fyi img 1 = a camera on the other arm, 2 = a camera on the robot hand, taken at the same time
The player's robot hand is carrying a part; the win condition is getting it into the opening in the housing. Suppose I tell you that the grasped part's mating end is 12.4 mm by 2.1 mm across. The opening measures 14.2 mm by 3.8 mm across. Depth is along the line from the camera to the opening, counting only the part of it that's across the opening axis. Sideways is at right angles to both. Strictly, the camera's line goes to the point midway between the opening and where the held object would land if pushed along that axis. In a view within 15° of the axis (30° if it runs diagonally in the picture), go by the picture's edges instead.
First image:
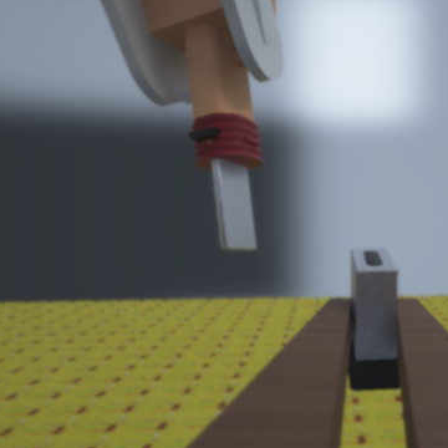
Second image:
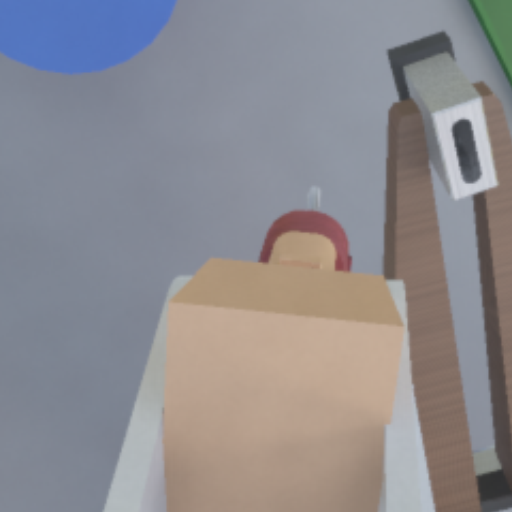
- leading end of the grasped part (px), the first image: [239, 248]
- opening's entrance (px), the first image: [372, 258]
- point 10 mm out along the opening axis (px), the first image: [372, 215]
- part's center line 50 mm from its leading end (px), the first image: [215, 39]
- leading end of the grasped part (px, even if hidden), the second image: [312, 218]
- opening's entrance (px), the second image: [466, 152]
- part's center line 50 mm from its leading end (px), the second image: [289, 351]
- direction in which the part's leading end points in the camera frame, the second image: [0.02, -0.31, 0.95]
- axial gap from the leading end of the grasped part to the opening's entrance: 3 mm
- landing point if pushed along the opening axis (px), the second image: [309, 209]
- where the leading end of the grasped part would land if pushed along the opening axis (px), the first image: [240, 261]
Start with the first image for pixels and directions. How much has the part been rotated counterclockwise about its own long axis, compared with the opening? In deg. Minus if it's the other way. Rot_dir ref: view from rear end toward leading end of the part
-23.0
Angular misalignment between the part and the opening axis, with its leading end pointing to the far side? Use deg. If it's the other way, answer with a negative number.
-19.0
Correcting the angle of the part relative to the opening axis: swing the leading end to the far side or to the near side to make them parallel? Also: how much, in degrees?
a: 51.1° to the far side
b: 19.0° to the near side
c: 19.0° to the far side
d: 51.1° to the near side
c
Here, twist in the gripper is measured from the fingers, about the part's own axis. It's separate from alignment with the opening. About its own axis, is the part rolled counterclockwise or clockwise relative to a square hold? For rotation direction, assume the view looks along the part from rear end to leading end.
clockwise
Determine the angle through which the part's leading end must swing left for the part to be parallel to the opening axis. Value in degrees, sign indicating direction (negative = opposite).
+6.0
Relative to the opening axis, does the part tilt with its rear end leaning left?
yes
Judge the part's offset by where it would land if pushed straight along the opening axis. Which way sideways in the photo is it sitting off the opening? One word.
left
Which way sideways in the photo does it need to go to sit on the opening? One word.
right
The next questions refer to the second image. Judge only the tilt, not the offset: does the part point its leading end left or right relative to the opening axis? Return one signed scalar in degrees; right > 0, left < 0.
+4.5
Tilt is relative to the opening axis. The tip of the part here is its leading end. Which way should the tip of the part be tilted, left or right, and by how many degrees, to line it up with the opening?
Left, 4.5 degrees
